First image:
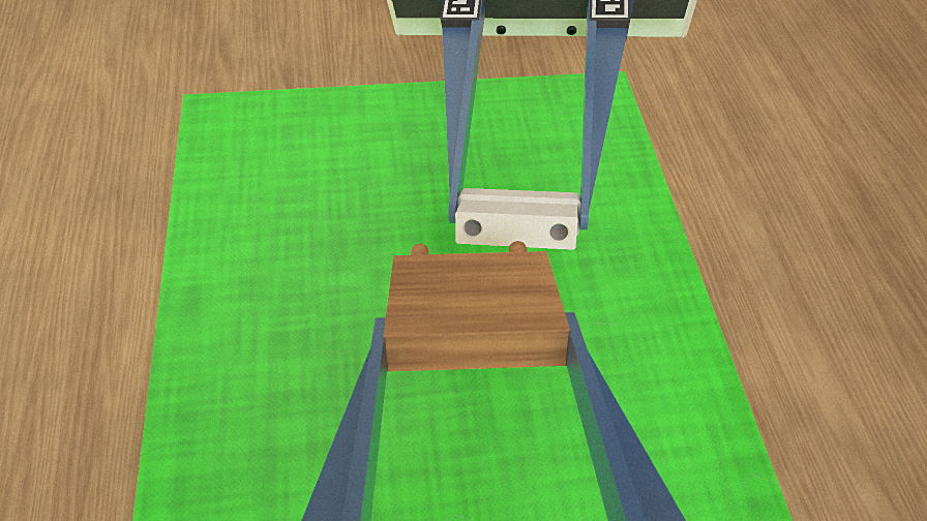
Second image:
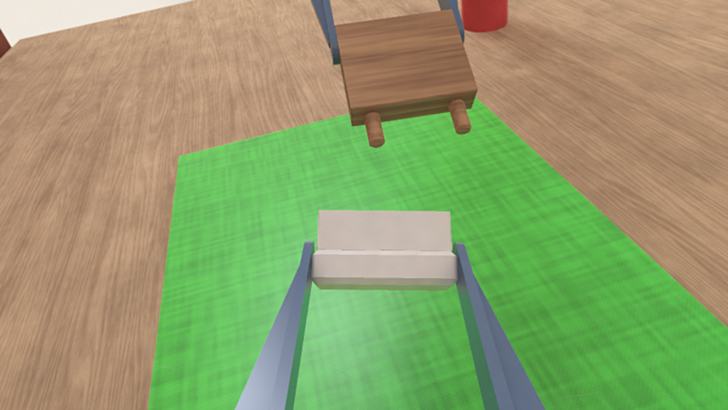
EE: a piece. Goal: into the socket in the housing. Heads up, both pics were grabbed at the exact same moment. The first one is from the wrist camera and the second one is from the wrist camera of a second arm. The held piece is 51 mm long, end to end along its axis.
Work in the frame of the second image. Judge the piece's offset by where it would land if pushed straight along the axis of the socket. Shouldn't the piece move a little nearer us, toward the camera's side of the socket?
No
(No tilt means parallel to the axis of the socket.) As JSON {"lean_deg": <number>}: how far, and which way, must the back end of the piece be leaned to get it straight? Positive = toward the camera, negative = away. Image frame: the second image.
{"lean_deg": 5.0}
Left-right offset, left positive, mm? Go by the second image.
-13 mm
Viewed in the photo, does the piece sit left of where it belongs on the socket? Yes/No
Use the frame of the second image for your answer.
No
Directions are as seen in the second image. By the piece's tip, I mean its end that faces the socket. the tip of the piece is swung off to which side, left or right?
right
